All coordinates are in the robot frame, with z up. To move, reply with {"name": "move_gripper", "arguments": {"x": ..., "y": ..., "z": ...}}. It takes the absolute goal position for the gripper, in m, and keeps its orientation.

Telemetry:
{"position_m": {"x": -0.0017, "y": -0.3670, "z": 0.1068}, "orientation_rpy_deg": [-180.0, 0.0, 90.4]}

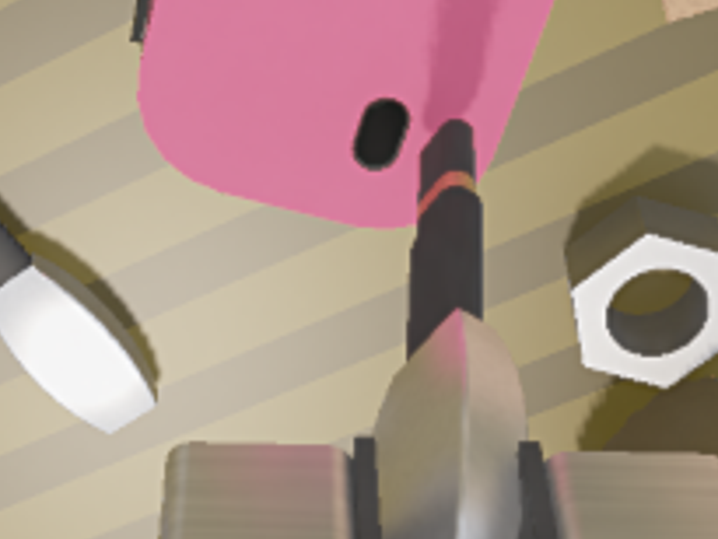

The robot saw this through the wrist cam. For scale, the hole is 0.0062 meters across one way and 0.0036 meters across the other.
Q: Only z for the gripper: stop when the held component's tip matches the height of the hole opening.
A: {"name": "move_gripper", "arguments": {"x": -0.0017, "y": -0.3670, "z": 0.1039}}
